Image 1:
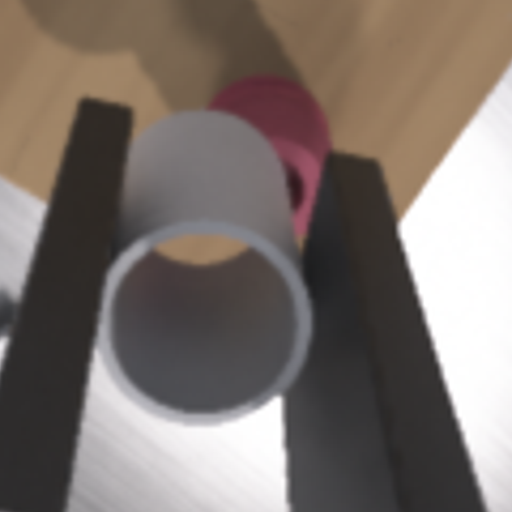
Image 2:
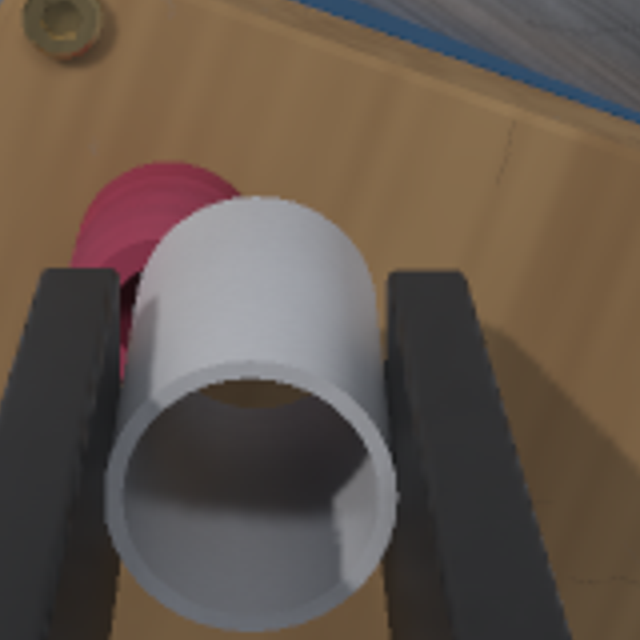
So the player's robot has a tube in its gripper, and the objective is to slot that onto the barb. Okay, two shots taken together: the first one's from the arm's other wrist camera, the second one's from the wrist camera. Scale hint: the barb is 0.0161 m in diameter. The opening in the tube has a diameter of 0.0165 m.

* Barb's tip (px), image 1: (269, 191)
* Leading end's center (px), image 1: (200, 192)
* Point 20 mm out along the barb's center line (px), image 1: (275, 263)
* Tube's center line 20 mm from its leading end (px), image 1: (201, 258)
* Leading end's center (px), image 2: (256, 310)
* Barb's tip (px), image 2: (160, 315)
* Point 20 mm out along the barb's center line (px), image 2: (149, 399)
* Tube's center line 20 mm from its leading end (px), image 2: (253, 406)
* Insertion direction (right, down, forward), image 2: [-0.01, -0.22, 0.98]
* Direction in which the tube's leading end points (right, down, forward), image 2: [0.00, -0.26, 0.97]
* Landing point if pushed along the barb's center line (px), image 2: (256, 303)
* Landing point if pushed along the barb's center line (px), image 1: (200, 185)
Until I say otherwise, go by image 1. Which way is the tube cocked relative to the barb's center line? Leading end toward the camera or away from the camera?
Away
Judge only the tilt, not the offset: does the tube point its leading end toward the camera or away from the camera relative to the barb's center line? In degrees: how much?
Away, 2.2 degrees
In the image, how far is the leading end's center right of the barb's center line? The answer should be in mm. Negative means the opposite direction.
-7.6
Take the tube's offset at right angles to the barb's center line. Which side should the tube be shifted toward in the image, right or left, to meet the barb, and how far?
Right, 7.6 mm
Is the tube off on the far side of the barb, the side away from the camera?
No
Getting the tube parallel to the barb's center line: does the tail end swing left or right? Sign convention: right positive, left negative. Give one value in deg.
-1.1
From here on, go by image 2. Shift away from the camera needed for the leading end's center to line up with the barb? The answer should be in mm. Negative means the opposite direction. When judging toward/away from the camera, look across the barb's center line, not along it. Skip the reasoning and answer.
1.6
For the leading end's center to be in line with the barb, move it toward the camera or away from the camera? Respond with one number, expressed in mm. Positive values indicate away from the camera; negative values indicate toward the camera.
1.6
